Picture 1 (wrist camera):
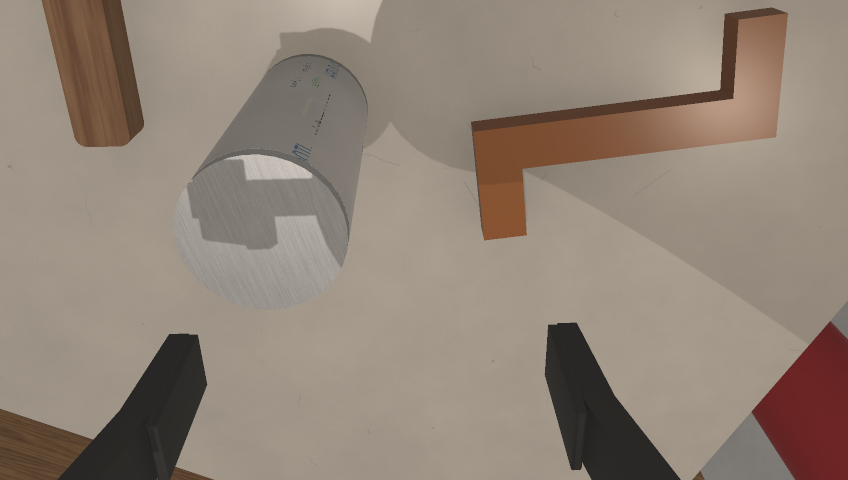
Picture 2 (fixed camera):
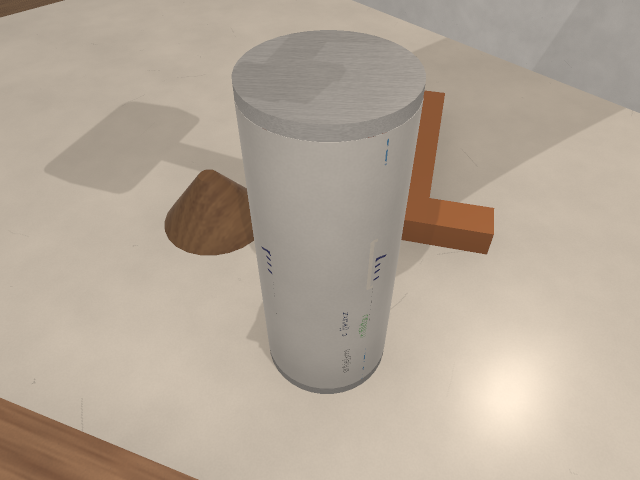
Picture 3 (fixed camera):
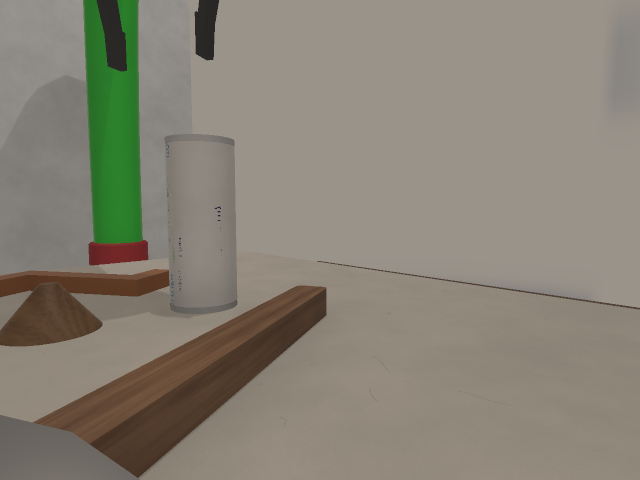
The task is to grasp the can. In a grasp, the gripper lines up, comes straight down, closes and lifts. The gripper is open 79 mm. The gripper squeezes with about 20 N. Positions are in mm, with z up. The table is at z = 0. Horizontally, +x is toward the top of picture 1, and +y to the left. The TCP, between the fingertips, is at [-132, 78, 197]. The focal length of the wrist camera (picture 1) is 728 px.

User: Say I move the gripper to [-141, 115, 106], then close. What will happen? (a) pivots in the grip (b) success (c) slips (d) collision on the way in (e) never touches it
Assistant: b
